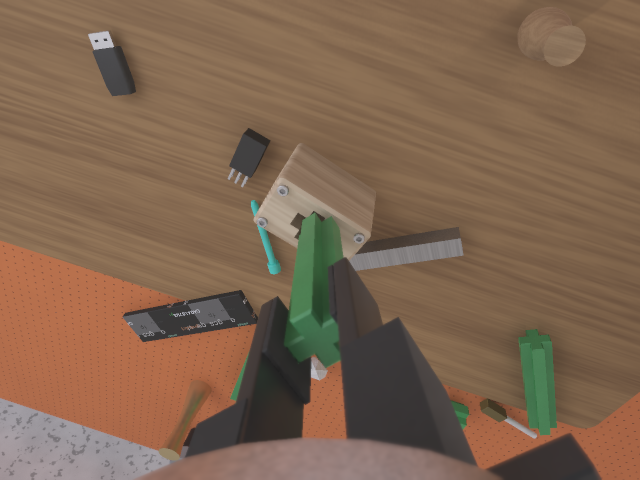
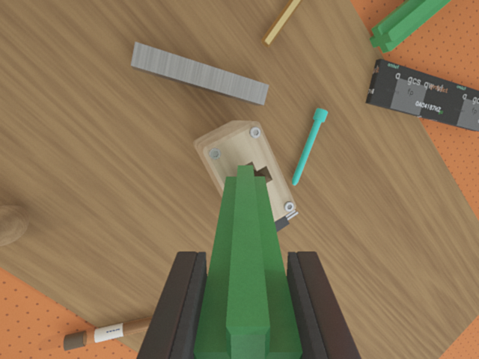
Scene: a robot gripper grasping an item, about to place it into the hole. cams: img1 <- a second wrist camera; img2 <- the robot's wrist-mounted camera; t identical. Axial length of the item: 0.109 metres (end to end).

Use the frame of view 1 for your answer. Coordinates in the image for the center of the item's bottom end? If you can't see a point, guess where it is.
[319, 231]
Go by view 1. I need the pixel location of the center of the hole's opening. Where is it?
[310, 228]
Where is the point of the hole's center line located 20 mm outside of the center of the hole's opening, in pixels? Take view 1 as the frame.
[303, 248]
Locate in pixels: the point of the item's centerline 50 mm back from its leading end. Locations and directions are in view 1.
[319, 266]
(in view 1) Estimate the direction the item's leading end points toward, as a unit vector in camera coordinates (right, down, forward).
[0.00, -0.35, 0.94]
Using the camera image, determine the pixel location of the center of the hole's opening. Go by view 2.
[253, 182]
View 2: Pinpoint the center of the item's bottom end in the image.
[245, 183]
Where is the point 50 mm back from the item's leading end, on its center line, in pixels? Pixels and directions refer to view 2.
[245, 226]
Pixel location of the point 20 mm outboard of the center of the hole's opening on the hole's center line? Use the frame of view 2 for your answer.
[264, 190]
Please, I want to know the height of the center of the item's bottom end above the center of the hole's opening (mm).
5.6 mm
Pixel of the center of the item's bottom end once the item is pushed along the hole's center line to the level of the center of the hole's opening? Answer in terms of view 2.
[242, 180]
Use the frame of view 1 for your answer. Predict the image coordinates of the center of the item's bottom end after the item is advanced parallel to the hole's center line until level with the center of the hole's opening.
[320, 225]
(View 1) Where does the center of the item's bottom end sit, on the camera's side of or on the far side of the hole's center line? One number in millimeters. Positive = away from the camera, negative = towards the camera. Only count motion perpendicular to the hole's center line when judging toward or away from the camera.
-4.1
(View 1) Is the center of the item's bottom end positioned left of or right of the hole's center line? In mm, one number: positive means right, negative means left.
5.1
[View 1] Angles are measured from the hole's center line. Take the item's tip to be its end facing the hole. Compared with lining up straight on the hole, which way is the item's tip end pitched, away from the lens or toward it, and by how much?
Away from the lens, 17°
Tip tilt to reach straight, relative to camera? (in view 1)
17° toward the camera.
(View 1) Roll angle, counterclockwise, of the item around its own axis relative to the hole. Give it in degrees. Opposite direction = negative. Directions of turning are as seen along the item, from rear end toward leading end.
-25
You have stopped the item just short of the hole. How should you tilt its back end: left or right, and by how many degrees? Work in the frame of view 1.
Left, 5°
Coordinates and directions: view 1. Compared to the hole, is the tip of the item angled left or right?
Left.
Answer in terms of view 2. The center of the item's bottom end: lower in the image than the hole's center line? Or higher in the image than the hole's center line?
Higher
